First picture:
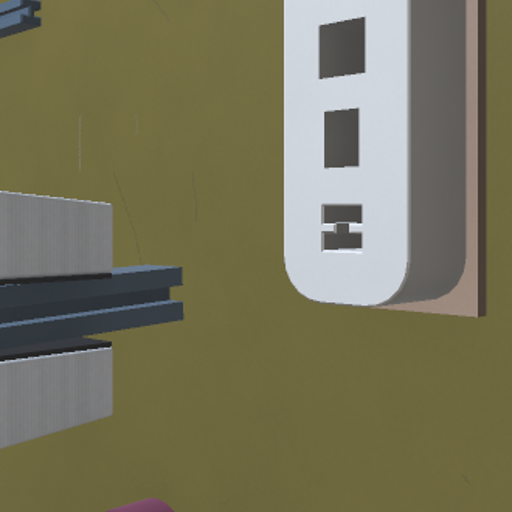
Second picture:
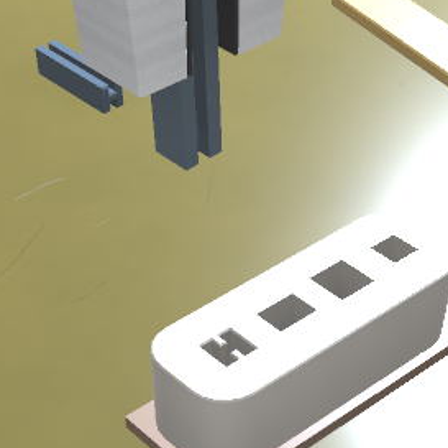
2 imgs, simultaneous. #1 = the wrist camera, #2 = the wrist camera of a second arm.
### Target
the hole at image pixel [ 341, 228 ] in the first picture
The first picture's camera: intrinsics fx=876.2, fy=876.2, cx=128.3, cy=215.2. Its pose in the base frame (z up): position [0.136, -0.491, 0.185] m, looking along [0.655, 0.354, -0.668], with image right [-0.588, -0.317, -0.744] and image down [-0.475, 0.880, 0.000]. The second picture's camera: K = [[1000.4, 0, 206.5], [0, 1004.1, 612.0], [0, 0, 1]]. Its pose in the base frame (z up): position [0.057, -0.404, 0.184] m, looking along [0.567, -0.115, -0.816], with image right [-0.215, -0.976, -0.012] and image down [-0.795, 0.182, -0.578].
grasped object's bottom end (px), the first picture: (167, 291)
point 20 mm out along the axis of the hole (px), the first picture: (274, 229)
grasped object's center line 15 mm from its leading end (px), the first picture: (91, 301)
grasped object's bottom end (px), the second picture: (188, 154)
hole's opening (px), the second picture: (228, 346)
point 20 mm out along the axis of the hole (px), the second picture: (228, 264)
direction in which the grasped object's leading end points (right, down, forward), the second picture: [0.05, 0.56, 0.83]
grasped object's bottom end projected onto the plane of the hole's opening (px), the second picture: (194, 366)
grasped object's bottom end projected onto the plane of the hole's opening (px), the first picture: (341, 277)
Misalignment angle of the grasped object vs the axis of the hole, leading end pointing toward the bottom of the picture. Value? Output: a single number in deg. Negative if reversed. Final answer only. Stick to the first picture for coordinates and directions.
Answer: -2
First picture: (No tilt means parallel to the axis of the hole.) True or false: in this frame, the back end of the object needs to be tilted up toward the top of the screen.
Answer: True
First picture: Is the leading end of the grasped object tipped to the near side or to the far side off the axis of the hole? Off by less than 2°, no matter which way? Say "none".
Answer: none
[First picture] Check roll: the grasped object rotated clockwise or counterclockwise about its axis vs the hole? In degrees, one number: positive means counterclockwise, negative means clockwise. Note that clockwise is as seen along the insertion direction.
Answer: 0
